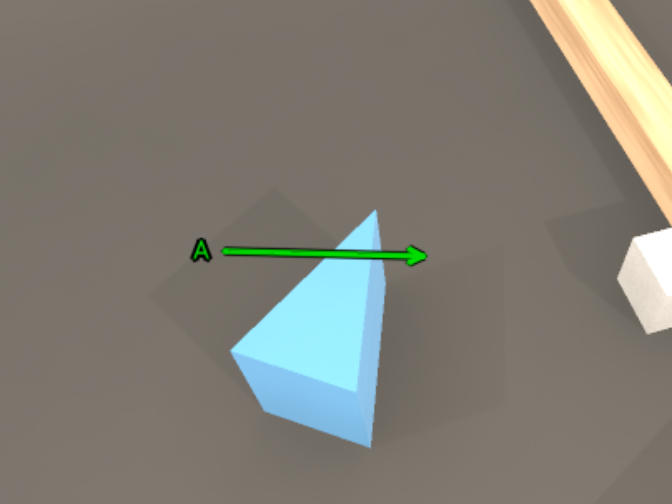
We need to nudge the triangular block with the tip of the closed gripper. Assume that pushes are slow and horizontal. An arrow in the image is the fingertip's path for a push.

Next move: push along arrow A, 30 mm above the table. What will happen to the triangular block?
It slides, and turns clockwise by about 35° (seen from above).
